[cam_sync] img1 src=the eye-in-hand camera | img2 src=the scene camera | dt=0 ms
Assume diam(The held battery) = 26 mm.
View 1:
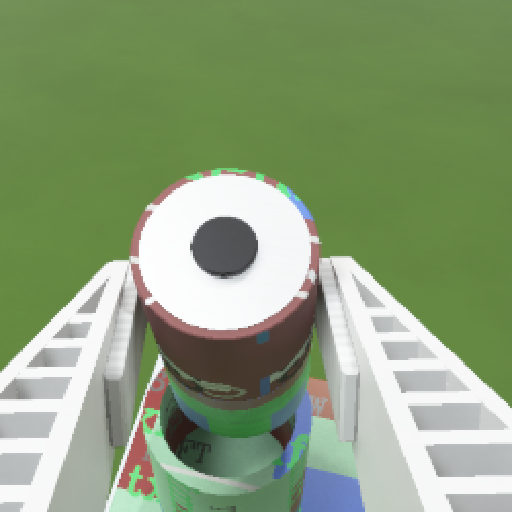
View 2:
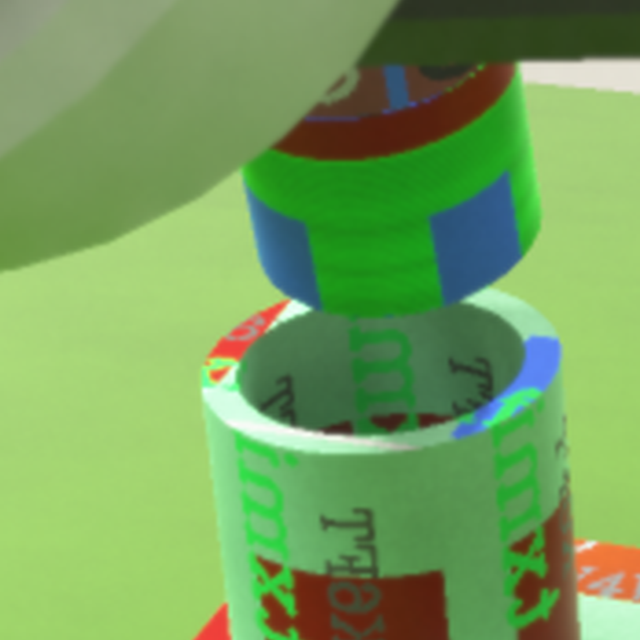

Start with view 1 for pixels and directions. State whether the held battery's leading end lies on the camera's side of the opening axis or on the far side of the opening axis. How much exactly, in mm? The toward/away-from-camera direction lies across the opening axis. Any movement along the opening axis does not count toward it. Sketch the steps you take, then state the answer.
View 1: leading end at (239,369), opening at (227,411)
View 2: leading end at (399,232), opening at (379,363)
Let g be the gap along the axis, d the offset away from view 1's camera, and s the offset to the right in view 1
s ≈ 2.5 mm
In view 1 it looks 7.7 mm out along the axis: 0.44 g + 0.9 d - 0.01 s = 7.7
In view 2 it looks 11.8 mm out along the axis: 0.87 g + 0.48 d - 0.09 s = 11.8
Solving: g = 12.4 mm, d = 2.5 mm
=> 2.5 mm to the far side
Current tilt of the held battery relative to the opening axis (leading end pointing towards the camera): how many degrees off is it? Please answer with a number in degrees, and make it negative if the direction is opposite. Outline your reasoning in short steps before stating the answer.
Leading end at (239,369)
50 mm back along its center line: (224,248)
If it were straight, that would be at (237,196)
The difference has a component of 48.1 px towards the camera
At about 5.68 px/mm, that's 48.1 / 5.68 = 8.5 mm
Its rear end leans asin(8.5 / 50) = 10° that way, so its leading end points away from the camera
=> -10
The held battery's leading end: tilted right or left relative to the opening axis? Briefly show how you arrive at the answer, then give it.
Leading end at (239,369)
50 mm back along its center line: (224,248)
If it were straight, that would be at (237,196)
The difference has a component of 13.8 px left
At about 7.23 px/mm, that's 13.8 / 7.23 = 1.9 mm
Its rear end leans asin(1.9 / 50) = 2° that way, so its leading end points right
=> right
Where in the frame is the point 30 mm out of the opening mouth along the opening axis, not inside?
(224,332)
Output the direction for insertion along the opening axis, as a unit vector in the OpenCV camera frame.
[0.02, 0.62, 0.79]
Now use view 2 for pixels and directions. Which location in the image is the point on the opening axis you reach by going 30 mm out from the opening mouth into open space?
(352,71)
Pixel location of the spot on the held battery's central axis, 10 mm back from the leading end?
(384,144)
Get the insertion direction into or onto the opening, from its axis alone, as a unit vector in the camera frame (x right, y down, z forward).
[0.15, 0.83, 0.53]
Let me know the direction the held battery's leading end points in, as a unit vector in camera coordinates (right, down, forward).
[0.23, 0.73, 0.64]
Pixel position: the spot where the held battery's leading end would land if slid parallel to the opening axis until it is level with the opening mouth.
(410,349)
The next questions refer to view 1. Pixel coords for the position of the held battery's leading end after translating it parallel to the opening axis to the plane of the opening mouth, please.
(239,399)
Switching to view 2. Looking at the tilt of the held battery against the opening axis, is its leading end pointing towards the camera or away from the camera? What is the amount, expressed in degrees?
9° away
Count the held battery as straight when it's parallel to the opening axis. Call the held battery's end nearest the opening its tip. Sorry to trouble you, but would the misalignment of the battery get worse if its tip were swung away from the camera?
Yes
